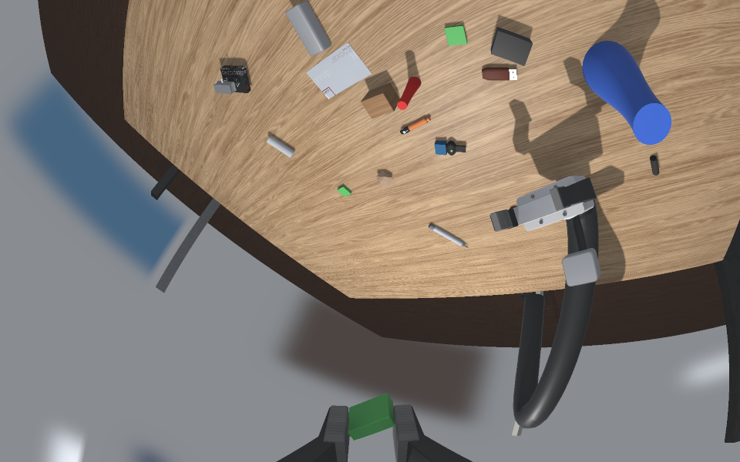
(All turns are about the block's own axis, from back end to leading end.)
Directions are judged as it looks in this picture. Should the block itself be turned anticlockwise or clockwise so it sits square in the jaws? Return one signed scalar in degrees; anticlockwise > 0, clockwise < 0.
-27
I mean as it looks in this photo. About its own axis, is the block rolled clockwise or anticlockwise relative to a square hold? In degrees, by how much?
27 deg anticlockwise
